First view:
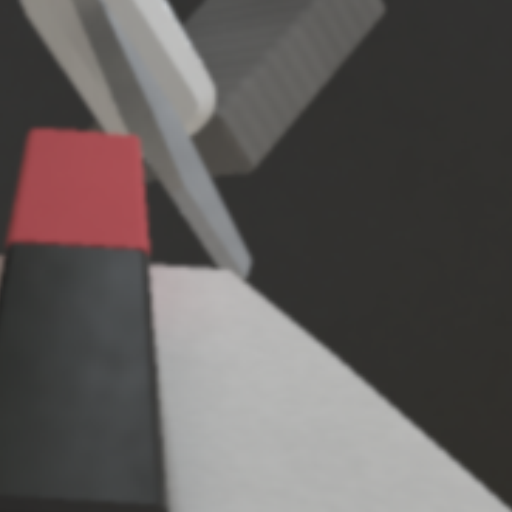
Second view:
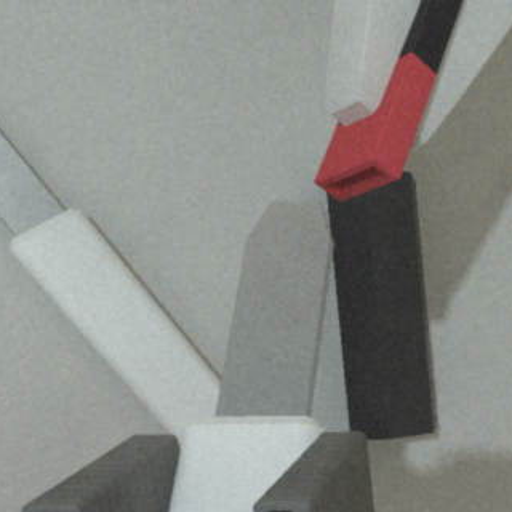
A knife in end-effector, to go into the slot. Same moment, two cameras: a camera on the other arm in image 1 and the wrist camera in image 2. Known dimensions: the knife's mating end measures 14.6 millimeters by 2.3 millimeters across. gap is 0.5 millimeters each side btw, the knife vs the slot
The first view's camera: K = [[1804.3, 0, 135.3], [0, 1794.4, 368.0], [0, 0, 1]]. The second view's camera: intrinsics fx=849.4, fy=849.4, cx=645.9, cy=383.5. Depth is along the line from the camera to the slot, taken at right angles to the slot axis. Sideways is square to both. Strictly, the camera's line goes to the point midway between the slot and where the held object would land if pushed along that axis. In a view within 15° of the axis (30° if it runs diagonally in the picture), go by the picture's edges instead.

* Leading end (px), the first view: (208, 236)
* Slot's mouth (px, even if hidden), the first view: (75, 278)
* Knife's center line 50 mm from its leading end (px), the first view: (112, 29)
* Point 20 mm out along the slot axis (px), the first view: (80, 202)
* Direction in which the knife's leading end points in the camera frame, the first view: [0.15, 0.46, -0.88]
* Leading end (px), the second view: (296, 202)
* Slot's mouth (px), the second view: (355, 181)
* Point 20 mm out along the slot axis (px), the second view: (322, 267)
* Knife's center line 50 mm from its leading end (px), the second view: (255, 467)
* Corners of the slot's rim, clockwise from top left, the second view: (324, 186), (373, 166), (387, 176), (338, 195)
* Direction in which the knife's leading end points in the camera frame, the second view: [-0.02, -0.93, 0.37]
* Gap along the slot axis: 11.6 mm
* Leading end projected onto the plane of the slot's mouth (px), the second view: (317, 152)
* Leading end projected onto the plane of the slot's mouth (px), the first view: (218, 284)
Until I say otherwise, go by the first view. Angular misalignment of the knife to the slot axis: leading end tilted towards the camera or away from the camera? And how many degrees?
Away, 9°
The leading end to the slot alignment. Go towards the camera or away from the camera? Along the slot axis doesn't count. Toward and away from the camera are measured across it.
Towards
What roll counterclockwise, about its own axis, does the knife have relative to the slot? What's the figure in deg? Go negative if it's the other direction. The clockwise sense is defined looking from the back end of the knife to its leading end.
-36
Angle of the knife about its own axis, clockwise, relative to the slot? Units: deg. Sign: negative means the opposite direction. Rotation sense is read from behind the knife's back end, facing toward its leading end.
36
